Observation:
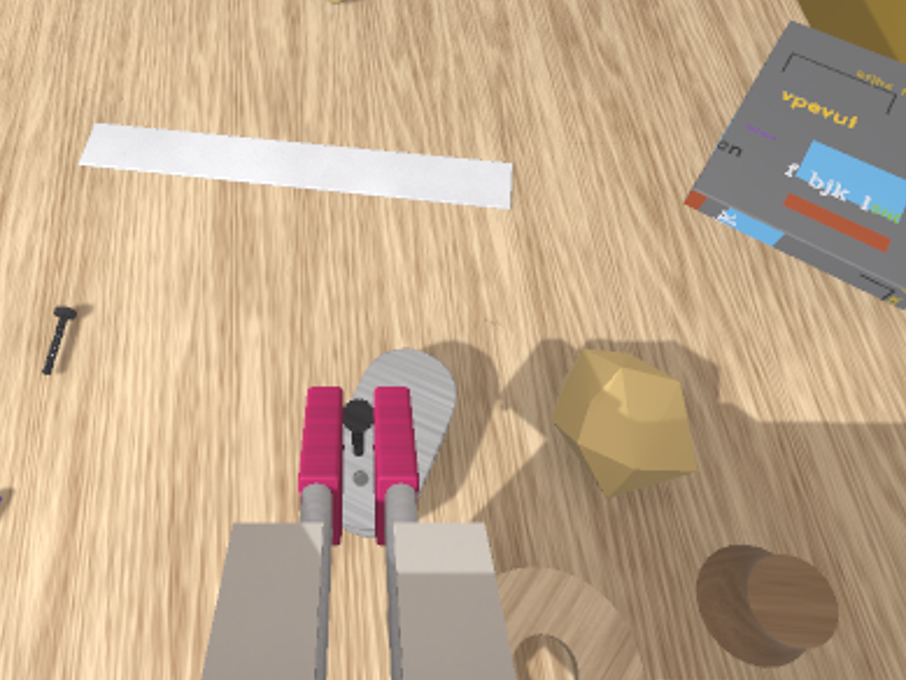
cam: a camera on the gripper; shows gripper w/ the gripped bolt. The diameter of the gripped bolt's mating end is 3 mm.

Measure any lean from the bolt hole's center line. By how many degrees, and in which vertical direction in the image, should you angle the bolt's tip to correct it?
6° up

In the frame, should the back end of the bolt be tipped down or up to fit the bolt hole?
down

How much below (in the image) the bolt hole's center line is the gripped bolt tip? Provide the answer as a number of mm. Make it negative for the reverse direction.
-0.5
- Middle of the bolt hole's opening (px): (360, 478)
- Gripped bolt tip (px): (358, 451)
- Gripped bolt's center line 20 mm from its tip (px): (358, 419)
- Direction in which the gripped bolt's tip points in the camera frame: [0.00, 0.53, 0.85]
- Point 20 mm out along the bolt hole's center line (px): (358, 461)
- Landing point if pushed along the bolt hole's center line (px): (361, 476)
